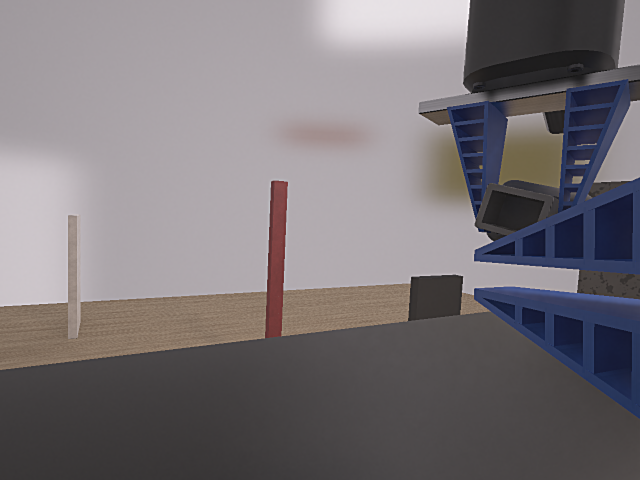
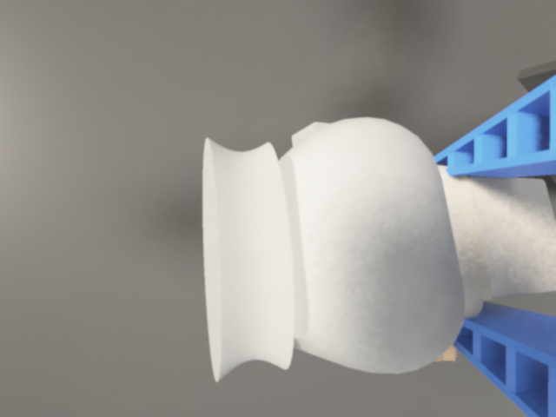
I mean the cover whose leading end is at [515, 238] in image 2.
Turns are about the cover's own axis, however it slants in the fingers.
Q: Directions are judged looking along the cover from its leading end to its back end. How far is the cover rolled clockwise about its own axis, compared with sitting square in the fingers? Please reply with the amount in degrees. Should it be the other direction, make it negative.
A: 13
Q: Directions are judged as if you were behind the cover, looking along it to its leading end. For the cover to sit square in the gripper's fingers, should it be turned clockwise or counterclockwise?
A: clockwise
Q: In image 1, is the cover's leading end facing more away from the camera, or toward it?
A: toward
